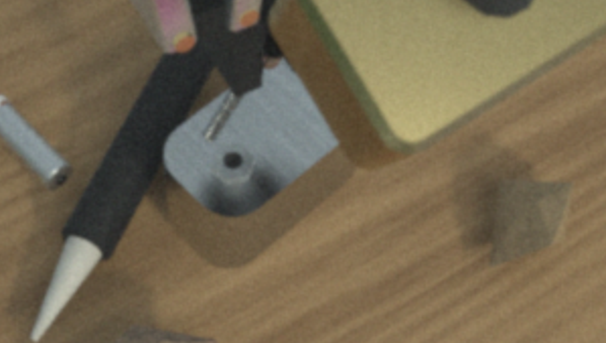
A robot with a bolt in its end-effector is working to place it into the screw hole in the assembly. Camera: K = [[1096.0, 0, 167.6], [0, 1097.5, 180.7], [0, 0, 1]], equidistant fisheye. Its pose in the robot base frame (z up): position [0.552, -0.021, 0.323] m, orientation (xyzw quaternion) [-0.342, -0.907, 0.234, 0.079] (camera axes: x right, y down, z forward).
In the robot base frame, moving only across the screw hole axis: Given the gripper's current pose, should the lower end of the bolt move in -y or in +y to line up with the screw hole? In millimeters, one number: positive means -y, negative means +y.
-5.0

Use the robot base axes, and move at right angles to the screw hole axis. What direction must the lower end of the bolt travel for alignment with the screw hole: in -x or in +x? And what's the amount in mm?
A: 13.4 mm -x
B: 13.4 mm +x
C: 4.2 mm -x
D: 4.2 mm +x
C

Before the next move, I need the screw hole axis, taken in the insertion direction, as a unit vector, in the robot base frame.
[0.00, 0.00, -1.00]

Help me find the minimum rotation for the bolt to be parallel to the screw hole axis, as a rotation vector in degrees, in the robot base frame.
[5, 29, 0]

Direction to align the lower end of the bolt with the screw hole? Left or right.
Right

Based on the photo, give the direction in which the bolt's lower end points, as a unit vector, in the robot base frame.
[0.49, -0.08, -0.87]

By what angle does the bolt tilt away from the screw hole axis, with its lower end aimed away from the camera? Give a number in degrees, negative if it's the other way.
-18

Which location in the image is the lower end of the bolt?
(208, 136)

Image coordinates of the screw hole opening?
(232, 160)

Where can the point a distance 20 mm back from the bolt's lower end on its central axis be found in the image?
(243, 81)

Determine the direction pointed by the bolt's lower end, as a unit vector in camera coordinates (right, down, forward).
[-0.41, 0.65, 0.65]

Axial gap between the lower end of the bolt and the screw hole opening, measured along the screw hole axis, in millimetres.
10.5 mm

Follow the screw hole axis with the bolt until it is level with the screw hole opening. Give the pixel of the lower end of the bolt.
(208, 157)
